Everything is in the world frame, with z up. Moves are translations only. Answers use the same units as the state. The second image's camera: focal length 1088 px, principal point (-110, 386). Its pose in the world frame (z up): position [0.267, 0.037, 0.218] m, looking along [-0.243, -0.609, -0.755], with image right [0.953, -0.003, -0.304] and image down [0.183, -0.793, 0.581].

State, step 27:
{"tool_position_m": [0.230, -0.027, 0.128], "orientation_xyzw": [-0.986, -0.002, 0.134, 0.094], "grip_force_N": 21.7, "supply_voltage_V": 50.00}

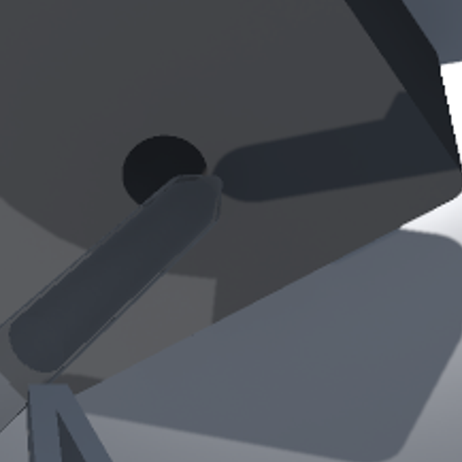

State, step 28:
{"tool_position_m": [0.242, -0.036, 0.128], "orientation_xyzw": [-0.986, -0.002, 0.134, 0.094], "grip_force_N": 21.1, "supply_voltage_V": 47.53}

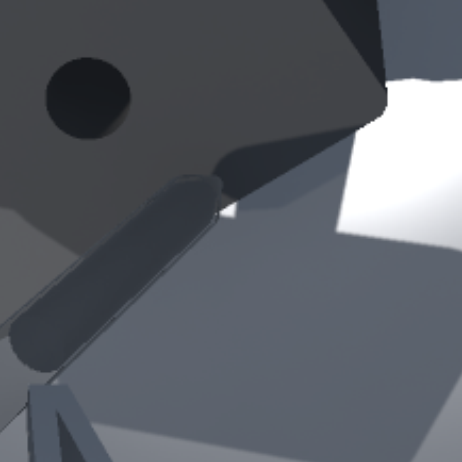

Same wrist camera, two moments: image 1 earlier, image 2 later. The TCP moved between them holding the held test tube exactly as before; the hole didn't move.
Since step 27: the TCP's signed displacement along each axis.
[0.012, -0.009, 0.000]
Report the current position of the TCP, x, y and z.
[0.242, -0.036, 0.128]
